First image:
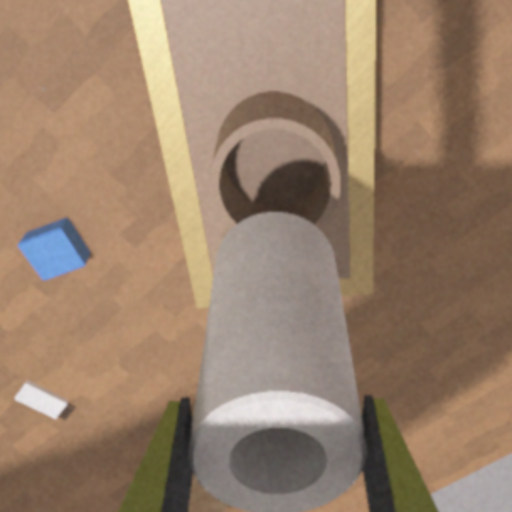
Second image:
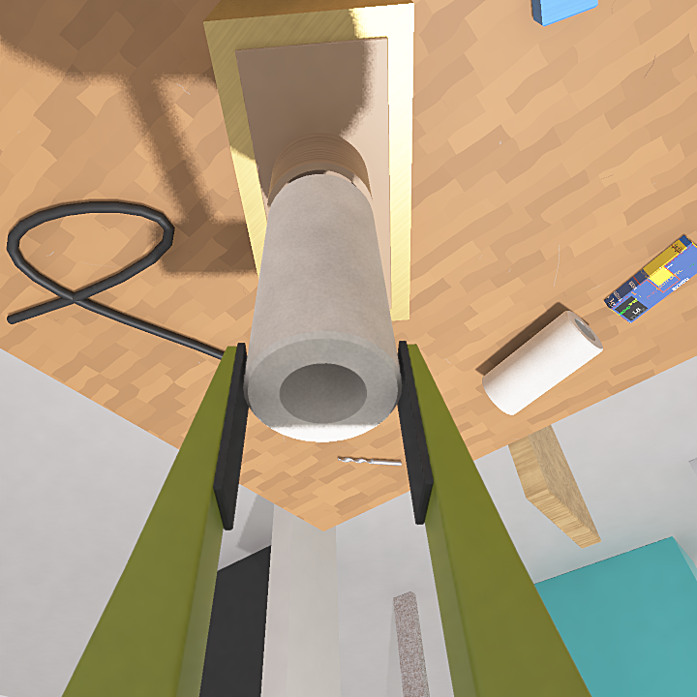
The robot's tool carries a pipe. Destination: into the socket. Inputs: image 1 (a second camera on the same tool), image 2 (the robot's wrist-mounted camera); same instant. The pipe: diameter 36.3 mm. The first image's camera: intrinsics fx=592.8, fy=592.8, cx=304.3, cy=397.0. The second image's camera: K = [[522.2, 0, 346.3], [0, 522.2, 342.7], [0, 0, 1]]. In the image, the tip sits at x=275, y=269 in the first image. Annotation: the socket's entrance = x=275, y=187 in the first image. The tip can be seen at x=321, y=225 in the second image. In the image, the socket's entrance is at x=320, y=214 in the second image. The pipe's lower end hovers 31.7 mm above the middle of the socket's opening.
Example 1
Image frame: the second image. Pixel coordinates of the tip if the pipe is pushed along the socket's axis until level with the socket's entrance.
x=320, y=185
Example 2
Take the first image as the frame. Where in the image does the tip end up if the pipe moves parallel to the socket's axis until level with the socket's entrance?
x=275, y=223
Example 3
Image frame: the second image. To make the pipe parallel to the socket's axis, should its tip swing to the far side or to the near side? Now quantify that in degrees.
0 degrees
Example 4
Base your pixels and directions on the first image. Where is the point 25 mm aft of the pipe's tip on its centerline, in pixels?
x=276, y=315
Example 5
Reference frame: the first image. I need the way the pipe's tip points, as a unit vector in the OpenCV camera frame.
[-0.04, -0.66, 0.75]
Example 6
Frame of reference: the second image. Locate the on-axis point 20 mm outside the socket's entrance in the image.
x=320, y=239
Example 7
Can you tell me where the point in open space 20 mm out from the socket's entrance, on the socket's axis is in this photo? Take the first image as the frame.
x=275, y=213
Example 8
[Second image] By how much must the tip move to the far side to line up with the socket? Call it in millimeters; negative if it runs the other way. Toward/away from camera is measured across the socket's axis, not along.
12.4
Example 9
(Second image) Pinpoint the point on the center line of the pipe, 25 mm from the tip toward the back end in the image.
x=321, y=265
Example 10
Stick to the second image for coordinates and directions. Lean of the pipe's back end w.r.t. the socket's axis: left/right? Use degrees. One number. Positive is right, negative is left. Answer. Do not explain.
0
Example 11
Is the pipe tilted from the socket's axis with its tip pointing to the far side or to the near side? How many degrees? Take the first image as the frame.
0 degrees
